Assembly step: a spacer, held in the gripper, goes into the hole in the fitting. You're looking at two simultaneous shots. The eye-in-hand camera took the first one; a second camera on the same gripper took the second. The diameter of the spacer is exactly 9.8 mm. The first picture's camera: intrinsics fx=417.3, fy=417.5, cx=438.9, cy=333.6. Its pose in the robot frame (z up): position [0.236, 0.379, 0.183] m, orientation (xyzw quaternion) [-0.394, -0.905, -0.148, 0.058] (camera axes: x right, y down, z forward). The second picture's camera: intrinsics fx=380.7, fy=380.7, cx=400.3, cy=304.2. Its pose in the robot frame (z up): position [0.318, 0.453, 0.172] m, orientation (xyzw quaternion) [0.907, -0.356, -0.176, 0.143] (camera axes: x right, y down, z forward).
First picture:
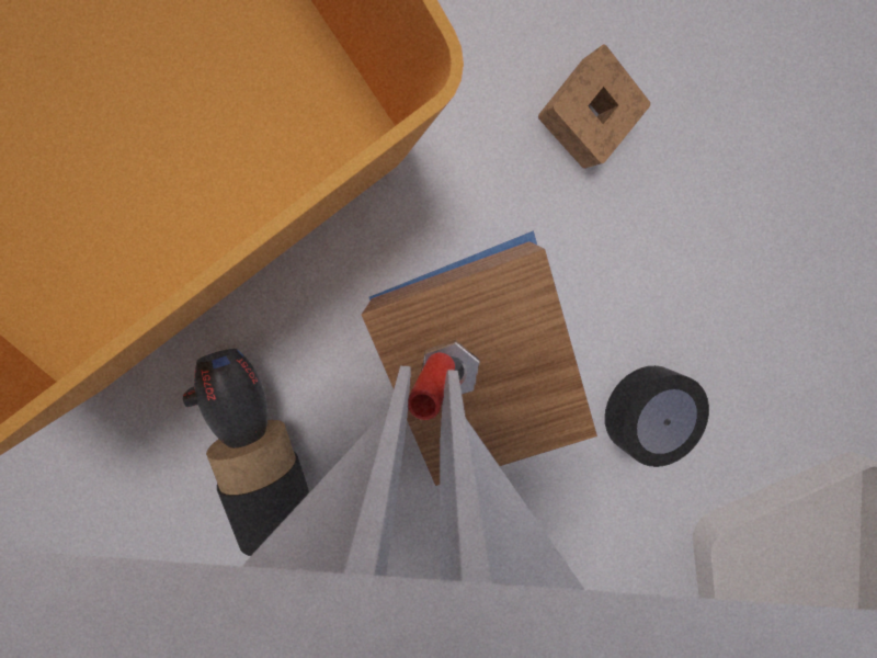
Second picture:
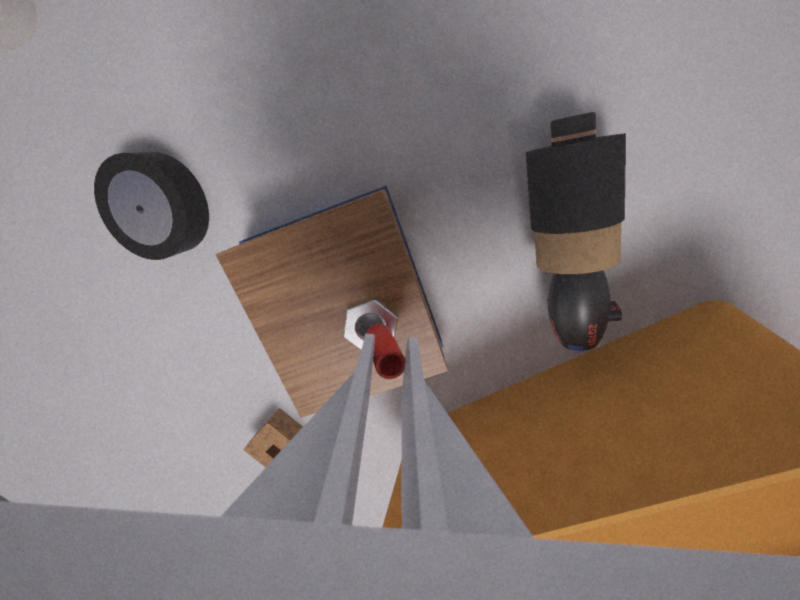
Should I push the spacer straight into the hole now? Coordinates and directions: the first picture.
Not yet. Tilt the spacer's rear end 11° right and 3° toward the camera, pivoting on its leading end. Move the spacer 0.30 cm right and 0.31 cm away from the camera. Then push it straight in.
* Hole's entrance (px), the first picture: (449, 372)
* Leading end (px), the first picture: (440, 365)
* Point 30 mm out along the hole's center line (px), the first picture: (452, 415)
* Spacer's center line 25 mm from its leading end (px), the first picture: (424, 402)
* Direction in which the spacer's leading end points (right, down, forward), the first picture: [0.19, -0.35, 0.92]
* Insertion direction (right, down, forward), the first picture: [0.00, -0.31, 0.95]
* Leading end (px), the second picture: (378, 336)
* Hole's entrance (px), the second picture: (370, 327)
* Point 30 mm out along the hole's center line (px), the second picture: (363, 365)
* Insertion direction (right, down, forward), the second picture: [0.00, -0.32, 0.95]
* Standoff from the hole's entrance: 0.11 cm
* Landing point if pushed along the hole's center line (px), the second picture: (379, 335)
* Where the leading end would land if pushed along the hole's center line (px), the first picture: (440, 364)
